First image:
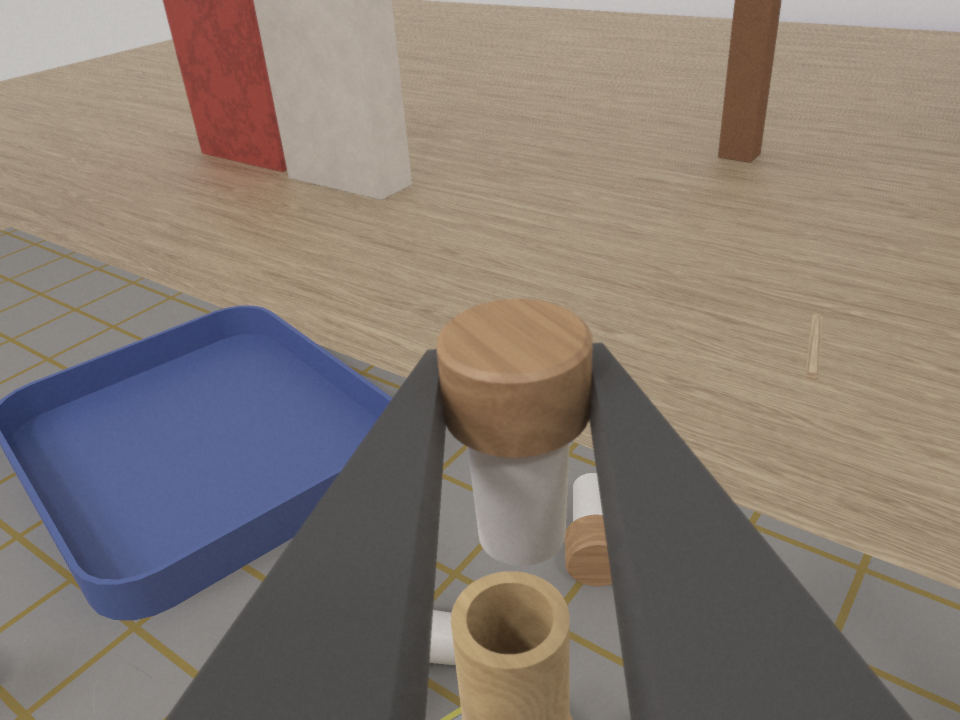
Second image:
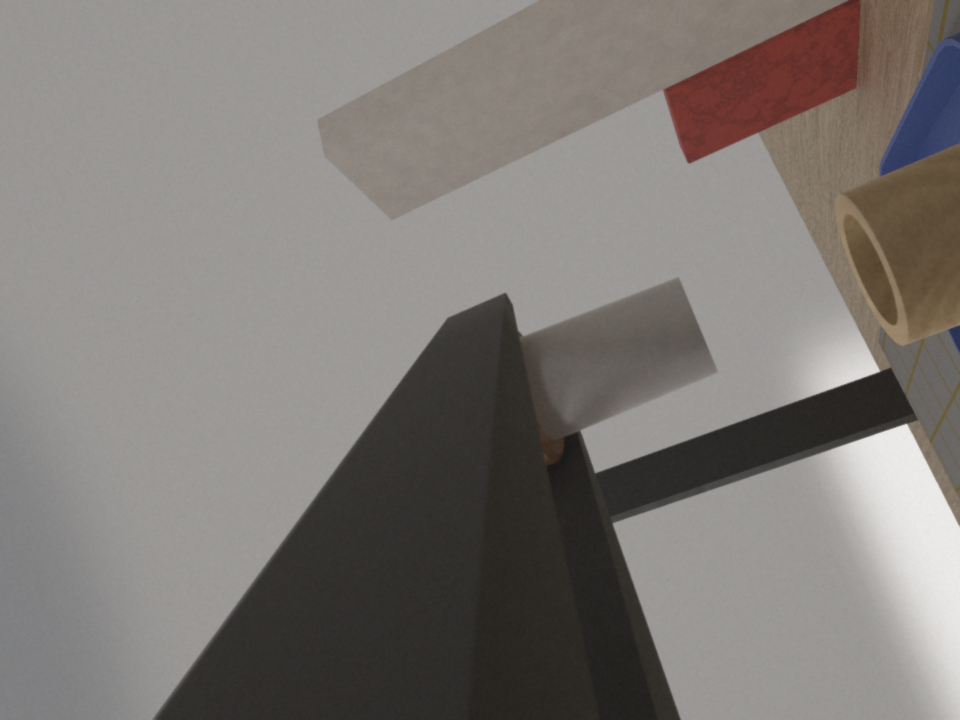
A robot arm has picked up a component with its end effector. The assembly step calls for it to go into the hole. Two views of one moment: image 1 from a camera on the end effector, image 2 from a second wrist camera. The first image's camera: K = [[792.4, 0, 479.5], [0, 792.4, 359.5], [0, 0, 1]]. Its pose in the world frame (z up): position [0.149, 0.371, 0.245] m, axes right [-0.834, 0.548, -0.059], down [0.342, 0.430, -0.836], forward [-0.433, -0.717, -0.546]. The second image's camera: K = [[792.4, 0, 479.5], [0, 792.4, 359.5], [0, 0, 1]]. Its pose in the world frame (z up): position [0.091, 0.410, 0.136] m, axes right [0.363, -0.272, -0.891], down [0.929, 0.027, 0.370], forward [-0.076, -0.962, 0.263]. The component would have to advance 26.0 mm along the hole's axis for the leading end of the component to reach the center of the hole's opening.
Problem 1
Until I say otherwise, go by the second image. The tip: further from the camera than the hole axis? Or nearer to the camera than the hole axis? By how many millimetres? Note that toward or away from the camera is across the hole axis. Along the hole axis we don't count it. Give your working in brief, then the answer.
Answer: The second image: tip at (698, 324), hole at (869, 269)
The first image: tip at (521, 532), hole at (509, 617)
Let g be the gap along the axis, d the offset away from the second image's camera, and s the offset downward in the second image
s ≈ -1.7 mm
In the second image it looks 24.9 mm out along the axis: 0.98 g + 0.19 d = 24.9
In the first image it looks 14.9 mm out along the axis: 0.63 g + 0.66 d - 0.41 s = 14.9
Solving: g = 26.1 mm, d = -3.4 mm
So: 3.4 mm nearer
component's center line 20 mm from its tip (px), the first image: (518, 450)
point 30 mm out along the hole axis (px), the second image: (678, 344)
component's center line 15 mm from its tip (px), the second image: (608, 360)
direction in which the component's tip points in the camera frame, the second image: [0.89, -0.37, -0.26]
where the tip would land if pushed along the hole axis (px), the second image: (869, 257)
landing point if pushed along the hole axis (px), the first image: (525, 623)

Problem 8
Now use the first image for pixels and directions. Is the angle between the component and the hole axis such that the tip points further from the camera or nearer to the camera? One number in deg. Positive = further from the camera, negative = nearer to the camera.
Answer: 0
